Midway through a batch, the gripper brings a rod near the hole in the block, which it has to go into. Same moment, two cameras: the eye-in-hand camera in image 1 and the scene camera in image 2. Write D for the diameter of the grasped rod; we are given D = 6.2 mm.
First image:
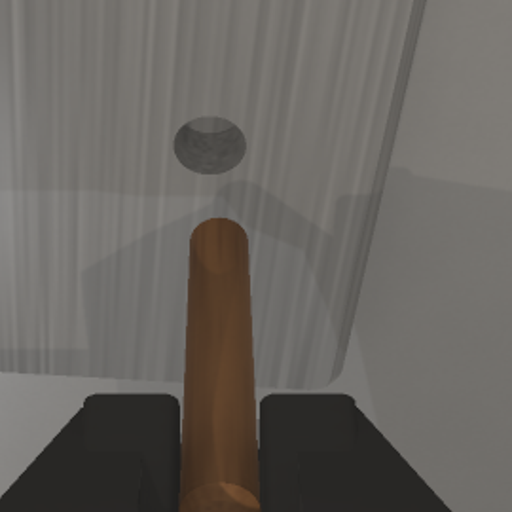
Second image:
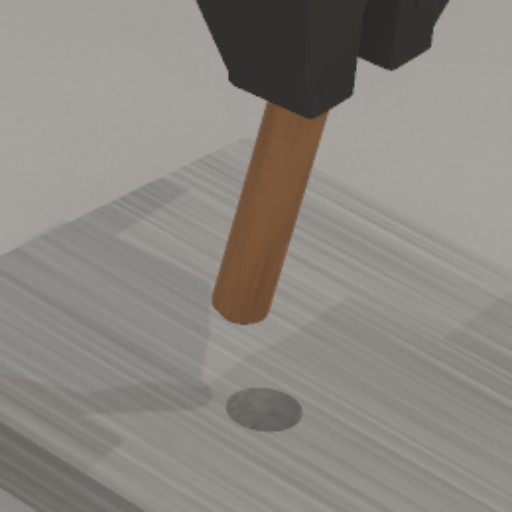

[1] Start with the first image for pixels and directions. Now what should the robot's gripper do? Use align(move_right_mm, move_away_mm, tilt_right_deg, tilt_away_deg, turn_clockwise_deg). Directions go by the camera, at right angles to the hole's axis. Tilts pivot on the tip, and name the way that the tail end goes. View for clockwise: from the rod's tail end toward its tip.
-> align(-1.1, -3.9, 0, 9, 0)
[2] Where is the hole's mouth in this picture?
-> [209, 146]
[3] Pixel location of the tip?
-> [219, 238]
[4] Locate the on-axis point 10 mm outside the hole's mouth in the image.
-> [209, 203]
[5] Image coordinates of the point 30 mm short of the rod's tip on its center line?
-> [219, 431]
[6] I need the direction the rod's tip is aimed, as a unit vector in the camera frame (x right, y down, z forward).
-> [0.00, -0.47, 0.88]
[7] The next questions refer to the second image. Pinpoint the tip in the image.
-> [238, 310]
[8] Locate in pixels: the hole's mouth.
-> [264, 409]
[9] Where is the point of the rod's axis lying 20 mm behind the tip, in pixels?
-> [282, 159]
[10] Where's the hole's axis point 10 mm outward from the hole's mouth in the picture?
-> [273, 330]
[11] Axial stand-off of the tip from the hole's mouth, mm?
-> 11 mm
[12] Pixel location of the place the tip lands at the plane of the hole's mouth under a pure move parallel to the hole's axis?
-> [228, 398]
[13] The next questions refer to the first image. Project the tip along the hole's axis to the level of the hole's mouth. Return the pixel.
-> [219, 173]
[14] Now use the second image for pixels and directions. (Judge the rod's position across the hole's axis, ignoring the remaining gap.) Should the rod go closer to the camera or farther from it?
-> Closer
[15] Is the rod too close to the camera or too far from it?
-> Too far
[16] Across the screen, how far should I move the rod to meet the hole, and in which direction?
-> 4 mm to the right
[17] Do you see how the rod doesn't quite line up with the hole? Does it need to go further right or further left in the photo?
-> It needs to go further right.
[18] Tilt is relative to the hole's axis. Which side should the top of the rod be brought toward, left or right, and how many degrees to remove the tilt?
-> Left, 8°
